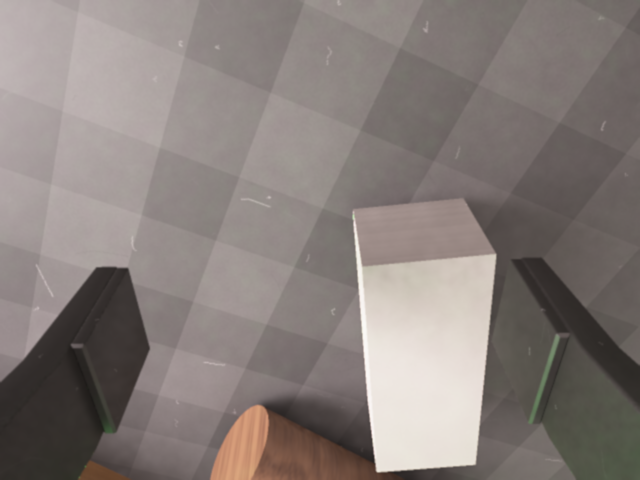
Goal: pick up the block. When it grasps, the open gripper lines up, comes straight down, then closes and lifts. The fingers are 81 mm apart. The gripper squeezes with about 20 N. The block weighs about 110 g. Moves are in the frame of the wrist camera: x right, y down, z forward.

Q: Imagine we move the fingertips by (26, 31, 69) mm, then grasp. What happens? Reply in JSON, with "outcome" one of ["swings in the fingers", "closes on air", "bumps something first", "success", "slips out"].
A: {"outcome": "success"}

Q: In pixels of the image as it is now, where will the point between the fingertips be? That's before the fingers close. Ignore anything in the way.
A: (390, 364)

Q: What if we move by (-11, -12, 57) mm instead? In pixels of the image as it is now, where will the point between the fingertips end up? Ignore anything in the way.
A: (287, 247)

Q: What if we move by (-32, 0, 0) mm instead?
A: (180, 305)

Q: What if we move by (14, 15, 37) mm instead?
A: (365, 339)
